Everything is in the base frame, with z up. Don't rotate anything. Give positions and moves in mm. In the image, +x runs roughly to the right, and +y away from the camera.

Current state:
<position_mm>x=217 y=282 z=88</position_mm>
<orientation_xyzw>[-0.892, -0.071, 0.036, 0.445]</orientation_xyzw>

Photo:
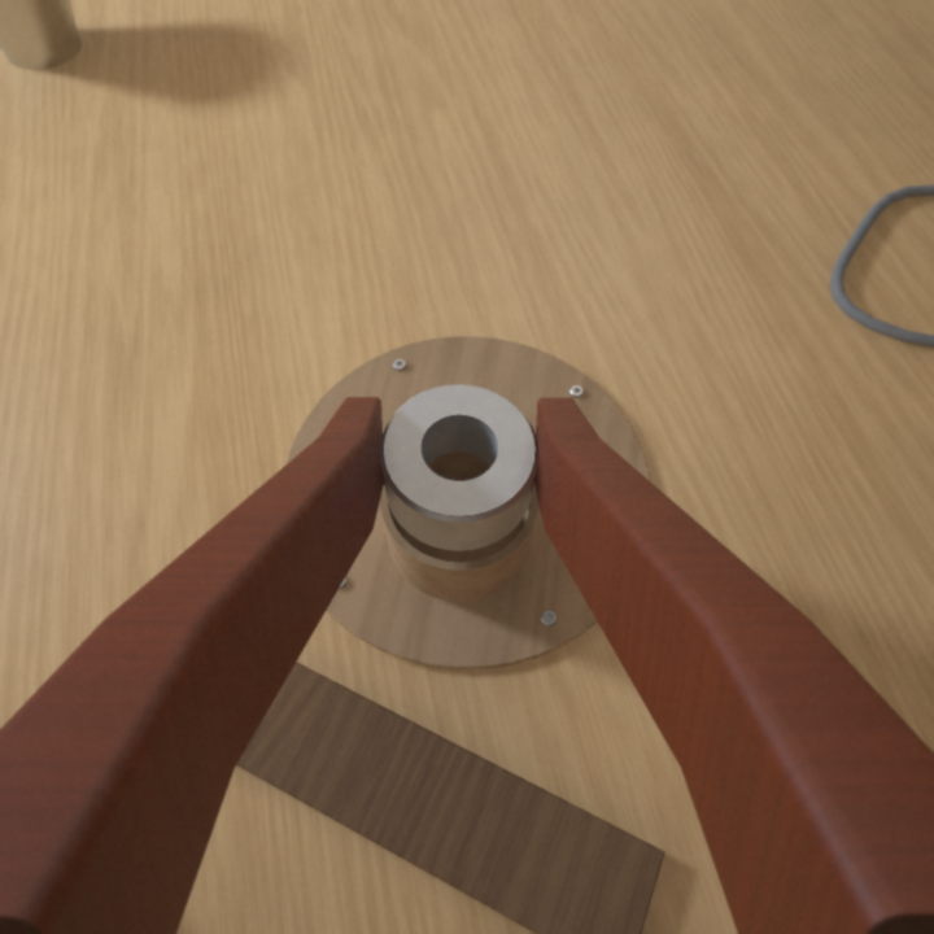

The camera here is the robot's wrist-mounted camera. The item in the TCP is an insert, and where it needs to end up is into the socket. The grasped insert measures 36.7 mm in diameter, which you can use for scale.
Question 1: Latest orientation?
[-0.892, -0.071, 0.036, 0.445]
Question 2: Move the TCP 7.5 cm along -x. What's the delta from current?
x=-75 y=0 z=0
